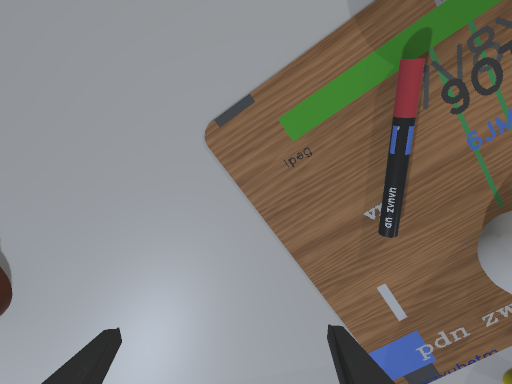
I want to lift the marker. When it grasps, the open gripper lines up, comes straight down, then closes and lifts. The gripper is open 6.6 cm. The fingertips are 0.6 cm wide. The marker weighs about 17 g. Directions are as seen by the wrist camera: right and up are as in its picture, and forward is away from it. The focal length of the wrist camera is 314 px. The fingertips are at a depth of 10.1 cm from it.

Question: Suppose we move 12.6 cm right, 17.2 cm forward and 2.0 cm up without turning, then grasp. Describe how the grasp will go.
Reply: It's held firmly, and lifts cleanly.
